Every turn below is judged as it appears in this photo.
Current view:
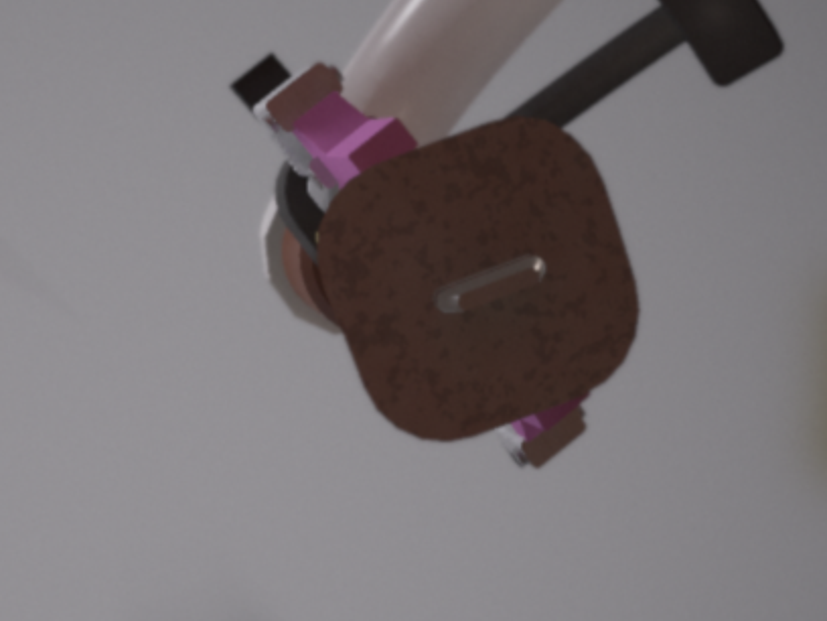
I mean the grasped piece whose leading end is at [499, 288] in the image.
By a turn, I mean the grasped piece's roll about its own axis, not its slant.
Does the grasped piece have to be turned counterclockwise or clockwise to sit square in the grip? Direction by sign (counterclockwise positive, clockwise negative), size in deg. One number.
16
